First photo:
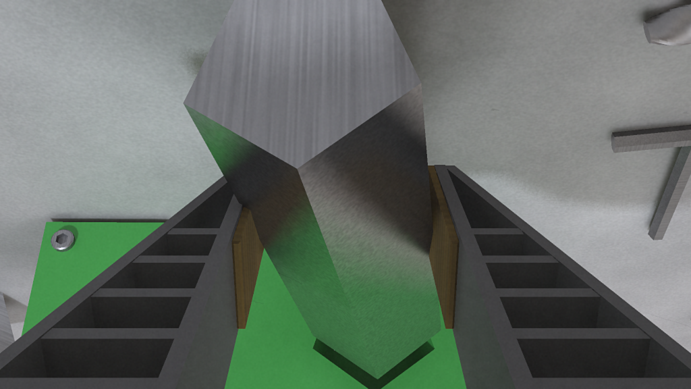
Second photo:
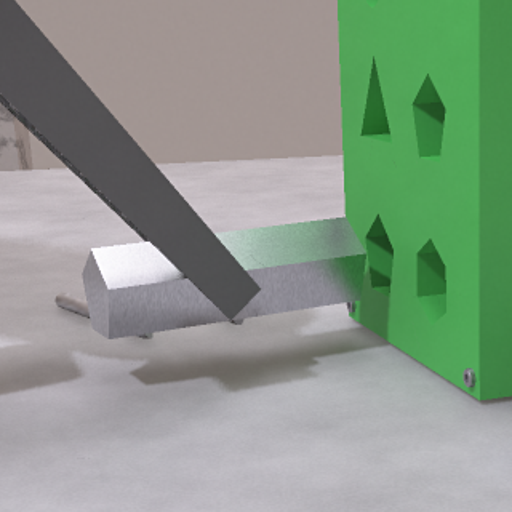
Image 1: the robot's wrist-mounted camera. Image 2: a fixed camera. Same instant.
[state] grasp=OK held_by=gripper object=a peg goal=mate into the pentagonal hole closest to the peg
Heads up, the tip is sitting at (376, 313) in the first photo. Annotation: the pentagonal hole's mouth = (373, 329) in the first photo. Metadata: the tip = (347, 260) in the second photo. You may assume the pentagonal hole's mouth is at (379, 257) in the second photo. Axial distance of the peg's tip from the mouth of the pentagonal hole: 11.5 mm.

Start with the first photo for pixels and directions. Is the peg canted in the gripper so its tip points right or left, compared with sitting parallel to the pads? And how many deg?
right, 8°
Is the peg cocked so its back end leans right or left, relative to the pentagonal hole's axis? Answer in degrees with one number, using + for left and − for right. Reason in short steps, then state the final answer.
Tip at (376, 313)
50 mm back along its center line: (345, 209)
If it were straight, that would be at (391, 207)
The difference has a component of 45.9 px left
At about 6.1 px/mm, that's 45.9 / 6.1 = 7.5 mm
Its back end leans asin(7.5 / 50) = 9° that way, so its tip points right
Final answer: 9
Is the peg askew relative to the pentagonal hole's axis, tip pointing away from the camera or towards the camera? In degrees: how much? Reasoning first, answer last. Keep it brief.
Tip at (376, 313)
50 mm back along its center line: (345, 209)
If it were straight, that would be at (391, 207)
The difference has a component of 6.6 px towards the camera
At about 5.39 px/mm, that's 6.6 / 5.39 = 1.2 mm
Its back end leans asin(1.2 / 50) = 1° that way, so its tip points away from the camera
Final answer: away, 1°
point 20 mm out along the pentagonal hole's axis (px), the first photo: (377, 299)
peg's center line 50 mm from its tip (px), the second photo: (210, 280)
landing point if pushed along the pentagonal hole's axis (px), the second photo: (379, 257)
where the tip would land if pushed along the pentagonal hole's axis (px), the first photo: (373, 329)
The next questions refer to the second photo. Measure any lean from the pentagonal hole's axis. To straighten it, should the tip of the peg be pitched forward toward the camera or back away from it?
The tip should be pitched forward toward the camera.
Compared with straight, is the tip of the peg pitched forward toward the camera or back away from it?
The tip is pitched back away from the camera.
